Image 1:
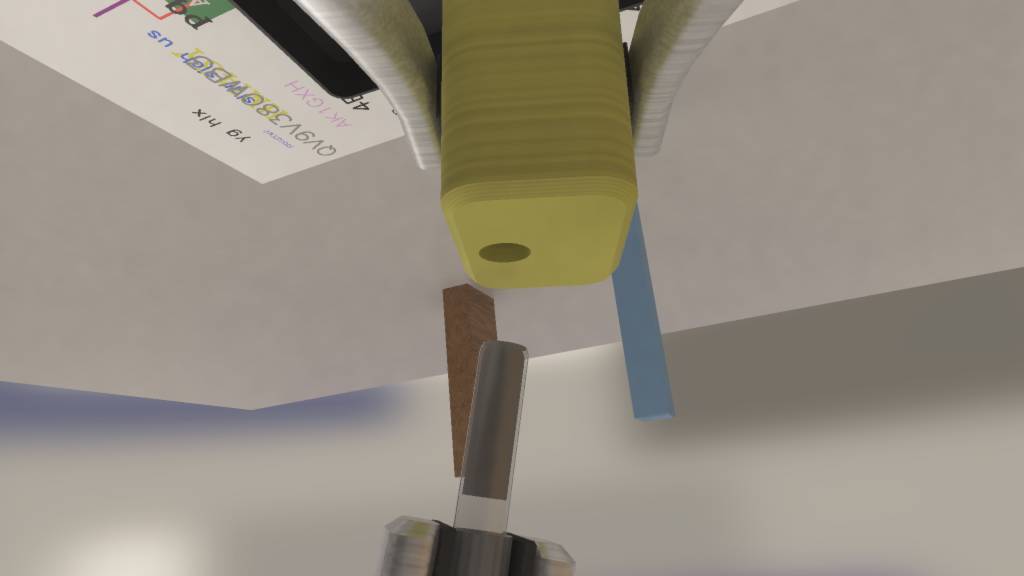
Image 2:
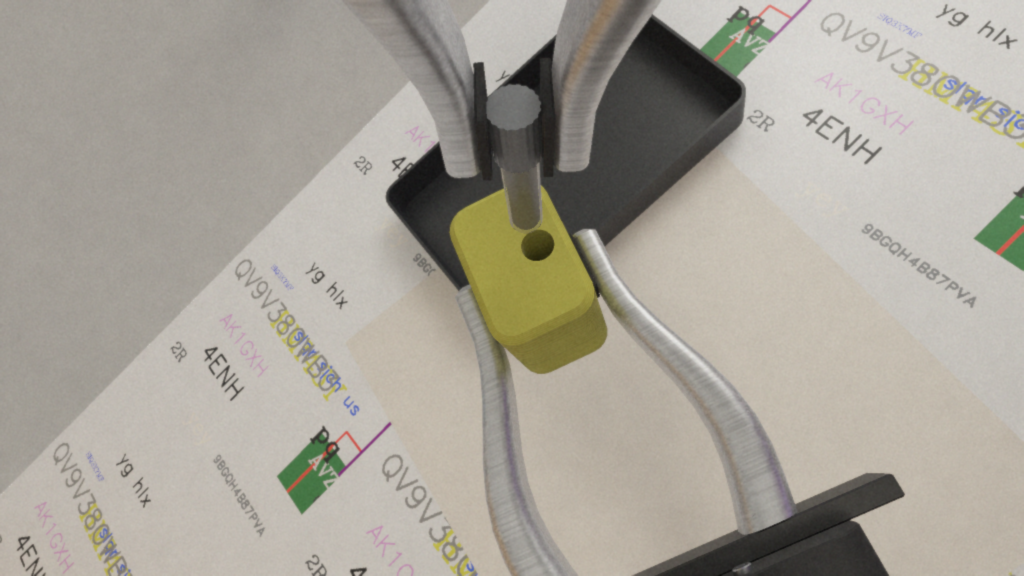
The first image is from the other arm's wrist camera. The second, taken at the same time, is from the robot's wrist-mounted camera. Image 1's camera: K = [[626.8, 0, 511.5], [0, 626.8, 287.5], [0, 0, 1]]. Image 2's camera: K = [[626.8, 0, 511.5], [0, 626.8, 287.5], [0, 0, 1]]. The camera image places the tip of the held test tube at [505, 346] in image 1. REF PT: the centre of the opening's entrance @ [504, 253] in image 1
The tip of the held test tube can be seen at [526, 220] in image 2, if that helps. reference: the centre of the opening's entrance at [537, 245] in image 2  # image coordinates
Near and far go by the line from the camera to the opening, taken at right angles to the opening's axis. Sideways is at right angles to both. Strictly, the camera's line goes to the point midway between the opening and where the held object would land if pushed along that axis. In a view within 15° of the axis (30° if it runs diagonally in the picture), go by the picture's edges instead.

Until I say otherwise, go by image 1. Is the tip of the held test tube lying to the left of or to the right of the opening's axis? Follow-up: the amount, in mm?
0.3 mm left
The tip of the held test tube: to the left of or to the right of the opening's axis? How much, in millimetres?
0.3 mm left
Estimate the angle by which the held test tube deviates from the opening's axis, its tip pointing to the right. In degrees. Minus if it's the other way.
+9
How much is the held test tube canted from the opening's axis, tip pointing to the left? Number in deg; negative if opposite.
-9
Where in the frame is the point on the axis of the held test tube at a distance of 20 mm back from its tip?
[488, 470]
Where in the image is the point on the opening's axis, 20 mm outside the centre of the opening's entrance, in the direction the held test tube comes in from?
[507, 365]
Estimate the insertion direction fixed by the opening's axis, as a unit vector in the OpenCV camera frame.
[-0.03, -0.95, 0.32]
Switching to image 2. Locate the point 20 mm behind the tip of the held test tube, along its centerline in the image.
[521, 176]
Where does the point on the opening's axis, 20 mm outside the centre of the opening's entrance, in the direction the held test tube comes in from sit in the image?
[522, 214]
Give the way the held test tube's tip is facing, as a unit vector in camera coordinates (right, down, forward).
[0.08, 0.37, 0.92]
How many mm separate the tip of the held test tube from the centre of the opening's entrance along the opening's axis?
16.8 mm
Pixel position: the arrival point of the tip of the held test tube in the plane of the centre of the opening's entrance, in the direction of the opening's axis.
[538, 245]
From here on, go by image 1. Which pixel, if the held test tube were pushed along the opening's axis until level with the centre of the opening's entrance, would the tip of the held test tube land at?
[503, 252]
